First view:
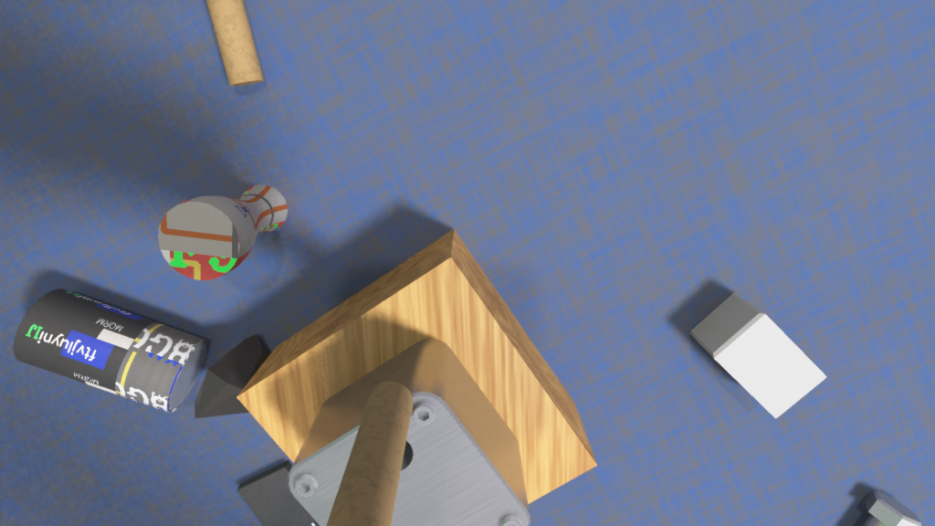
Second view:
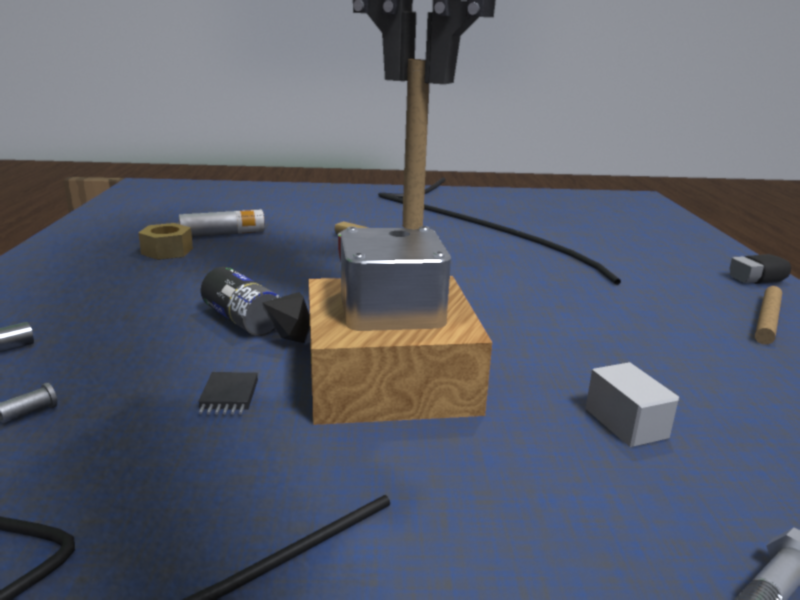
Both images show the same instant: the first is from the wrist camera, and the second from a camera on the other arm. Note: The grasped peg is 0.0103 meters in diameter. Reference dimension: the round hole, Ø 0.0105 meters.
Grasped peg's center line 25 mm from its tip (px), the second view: (414, 176)
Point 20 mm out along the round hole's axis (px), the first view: (379, 510)
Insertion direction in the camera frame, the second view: [-0.03, 0.92, 0.39]
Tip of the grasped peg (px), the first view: (391, 401)
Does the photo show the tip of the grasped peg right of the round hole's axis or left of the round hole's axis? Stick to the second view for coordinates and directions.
Right
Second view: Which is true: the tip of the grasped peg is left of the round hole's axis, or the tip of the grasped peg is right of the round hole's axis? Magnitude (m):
0.0064 m right
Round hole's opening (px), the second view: (399, 233)
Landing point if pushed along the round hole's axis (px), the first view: (391, 400)
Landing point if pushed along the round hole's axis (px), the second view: (412, 226)
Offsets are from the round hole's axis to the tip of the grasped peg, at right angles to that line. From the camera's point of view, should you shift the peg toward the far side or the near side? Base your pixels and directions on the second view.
The near side
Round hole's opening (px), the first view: (391, 453)
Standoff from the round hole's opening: 0.0001 m
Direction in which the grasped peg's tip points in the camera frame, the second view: [-0.03, 0.92, 0.39]
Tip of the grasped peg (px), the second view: (412, 226)
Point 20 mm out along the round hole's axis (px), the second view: (400, 192)
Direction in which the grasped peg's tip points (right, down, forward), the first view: [0.00, -0.27, 0.96]
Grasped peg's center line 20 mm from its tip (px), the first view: (378, 450)
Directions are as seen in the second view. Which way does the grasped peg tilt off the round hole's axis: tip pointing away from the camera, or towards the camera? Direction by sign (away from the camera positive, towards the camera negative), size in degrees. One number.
0
